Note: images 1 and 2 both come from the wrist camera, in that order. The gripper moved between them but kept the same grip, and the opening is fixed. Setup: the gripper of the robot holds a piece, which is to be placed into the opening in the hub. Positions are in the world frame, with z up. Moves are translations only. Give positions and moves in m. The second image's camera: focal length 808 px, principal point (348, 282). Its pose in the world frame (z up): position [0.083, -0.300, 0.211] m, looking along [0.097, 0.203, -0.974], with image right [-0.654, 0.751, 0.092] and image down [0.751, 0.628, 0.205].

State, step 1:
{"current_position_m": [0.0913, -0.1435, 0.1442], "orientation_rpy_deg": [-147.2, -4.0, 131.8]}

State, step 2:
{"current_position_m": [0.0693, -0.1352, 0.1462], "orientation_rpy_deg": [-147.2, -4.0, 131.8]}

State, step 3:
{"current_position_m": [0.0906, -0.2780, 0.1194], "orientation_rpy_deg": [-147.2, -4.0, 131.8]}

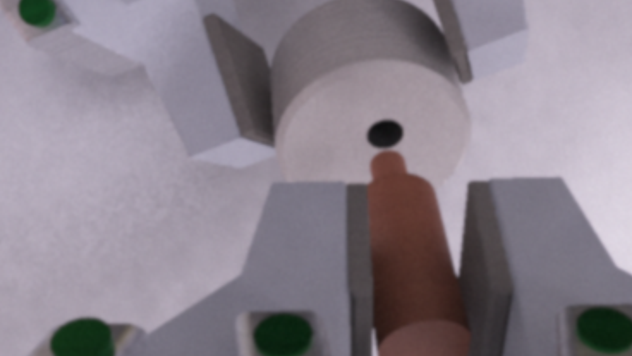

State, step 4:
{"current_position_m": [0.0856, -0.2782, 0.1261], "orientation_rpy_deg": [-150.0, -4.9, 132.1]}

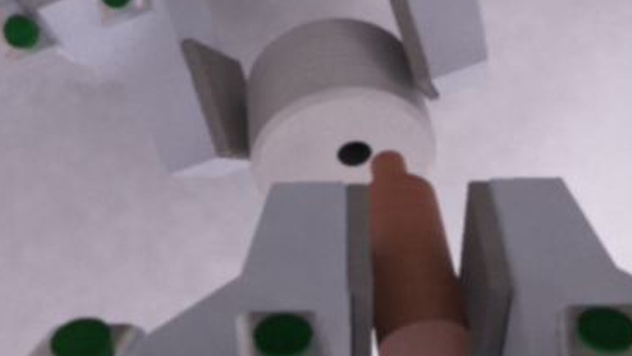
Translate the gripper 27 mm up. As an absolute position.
[0.0856, -0.2782, 0.1531]
